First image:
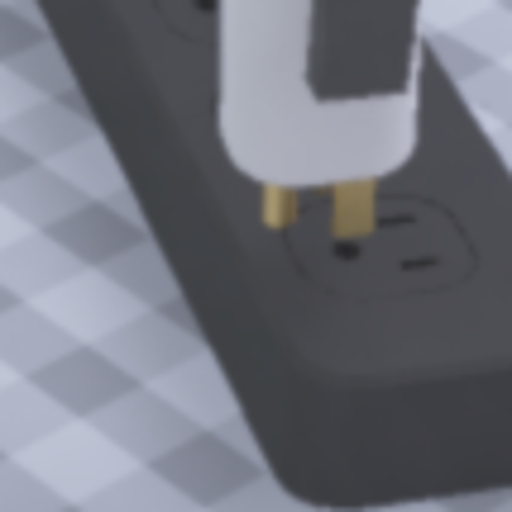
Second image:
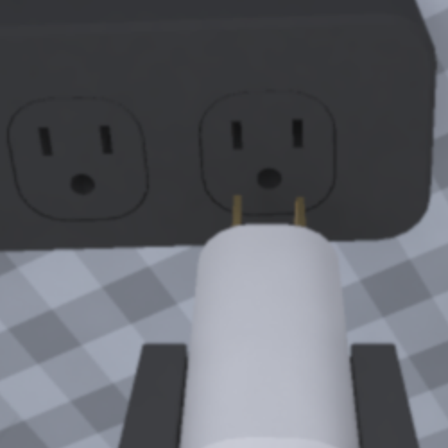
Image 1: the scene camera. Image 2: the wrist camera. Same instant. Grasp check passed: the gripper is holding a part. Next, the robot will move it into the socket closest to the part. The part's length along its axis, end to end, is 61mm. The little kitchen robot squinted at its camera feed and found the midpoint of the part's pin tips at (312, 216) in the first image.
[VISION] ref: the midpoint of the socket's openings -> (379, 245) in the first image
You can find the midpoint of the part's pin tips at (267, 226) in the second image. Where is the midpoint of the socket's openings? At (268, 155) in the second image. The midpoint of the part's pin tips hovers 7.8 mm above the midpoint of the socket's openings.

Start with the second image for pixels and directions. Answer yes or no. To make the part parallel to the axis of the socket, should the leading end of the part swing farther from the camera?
Yes
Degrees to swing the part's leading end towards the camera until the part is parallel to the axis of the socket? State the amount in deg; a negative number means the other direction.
-3
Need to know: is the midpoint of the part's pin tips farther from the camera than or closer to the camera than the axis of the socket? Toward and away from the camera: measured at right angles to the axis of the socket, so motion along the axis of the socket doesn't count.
Farther
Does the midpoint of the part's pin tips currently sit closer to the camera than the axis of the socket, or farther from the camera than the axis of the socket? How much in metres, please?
0.0124 m farther
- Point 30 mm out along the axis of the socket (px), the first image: (394, 101)
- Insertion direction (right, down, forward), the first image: [-0.03, 0.80, 0.60]
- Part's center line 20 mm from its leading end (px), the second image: (268, 299)
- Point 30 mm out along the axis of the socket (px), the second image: (268, 250)
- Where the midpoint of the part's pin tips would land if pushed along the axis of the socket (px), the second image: (267, 203)
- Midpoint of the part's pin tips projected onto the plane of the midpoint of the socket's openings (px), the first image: (309, 253)
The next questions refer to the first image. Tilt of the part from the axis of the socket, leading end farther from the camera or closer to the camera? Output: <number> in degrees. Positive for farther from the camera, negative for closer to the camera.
1
